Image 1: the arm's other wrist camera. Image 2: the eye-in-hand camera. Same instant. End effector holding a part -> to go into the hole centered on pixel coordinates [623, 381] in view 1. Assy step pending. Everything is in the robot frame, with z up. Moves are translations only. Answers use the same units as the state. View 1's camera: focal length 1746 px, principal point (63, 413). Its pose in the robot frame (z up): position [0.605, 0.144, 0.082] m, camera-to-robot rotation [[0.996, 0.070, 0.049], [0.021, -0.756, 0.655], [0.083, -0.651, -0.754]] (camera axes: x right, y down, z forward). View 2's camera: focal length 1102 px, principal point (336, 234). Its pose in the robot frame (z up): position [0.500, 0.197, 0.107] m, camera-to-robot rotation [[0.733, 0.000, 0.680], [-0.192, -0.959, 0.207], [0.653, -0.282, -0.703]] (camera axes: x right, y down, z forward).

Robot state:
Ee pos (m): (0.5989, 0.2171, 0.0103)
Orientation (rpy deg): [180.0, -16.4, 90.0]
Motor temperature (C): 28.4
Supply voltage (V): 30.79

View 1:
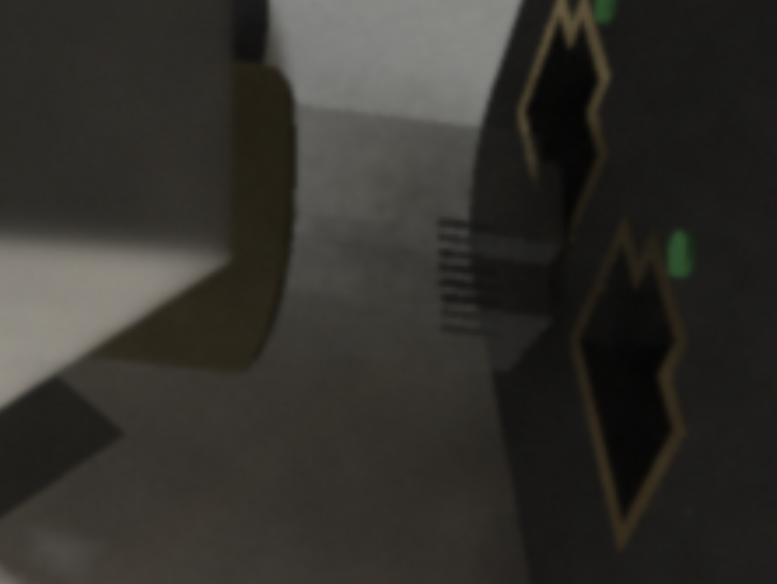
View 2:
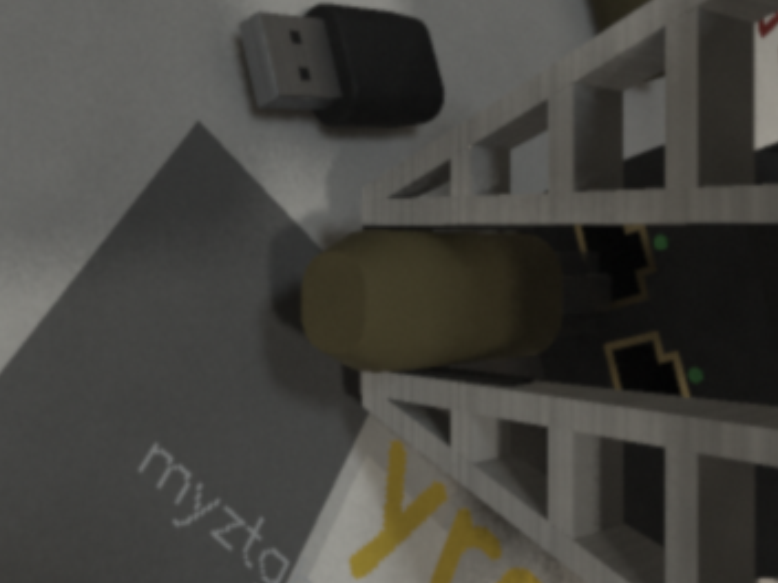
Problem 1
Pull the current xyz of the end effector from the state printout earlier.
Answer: (0.5989, 0.2171, 0.0103)

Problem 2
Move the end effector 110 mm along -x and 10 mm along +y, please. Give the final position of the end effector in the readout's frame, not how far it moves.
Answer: (0.4889, 0.2271, 0.0103)
